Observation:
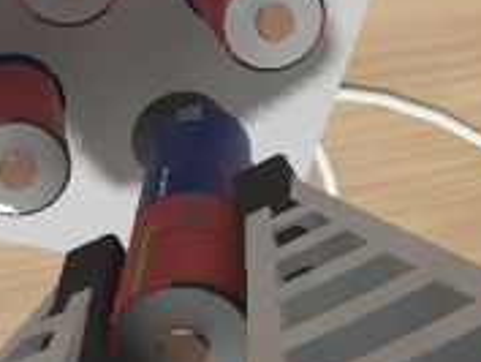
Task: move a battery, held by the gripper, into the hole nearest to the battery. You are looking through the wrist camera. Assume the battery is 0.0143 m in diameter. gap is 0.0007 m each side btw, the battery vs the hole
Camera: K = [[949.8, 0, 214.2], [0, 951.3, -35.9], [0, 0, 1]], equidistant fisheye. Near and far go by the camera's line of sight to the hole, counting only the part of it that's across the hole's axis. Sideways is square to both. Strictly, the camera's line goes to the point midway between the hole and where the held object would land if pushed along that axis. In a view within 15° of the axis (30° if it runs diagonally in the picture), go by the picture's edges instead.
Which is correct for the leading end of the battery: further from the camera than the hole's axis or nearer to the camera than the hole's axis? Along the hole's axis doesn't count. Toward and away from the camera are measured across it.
nearer
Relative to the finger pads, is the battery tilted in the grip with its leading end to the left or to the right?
right
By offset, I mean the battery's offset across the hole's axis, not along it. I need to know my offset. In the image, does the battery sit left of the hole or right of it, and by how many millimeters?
Right of it, 1.7 mm
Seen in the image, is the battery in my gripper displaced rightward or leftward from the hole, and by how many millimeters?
Rightward, 1.7 mm
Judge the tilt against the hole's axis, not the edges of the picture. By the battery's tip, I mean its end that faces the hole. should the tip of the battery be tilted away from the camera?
no
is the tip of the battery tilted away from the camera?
yes
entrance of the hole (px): (181, 138)
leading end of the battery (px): (201, 152)
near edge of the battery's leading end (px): (182, 108)
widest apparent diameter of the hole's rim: 101 px
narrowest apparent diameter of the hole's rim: 90 px
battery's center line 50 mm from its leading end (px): (183, 346)
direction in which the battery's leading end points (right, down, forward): [0.02, -0.18, 0.98]
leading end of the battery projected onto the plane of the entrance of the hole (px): (184, 118)
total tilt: 14.4°
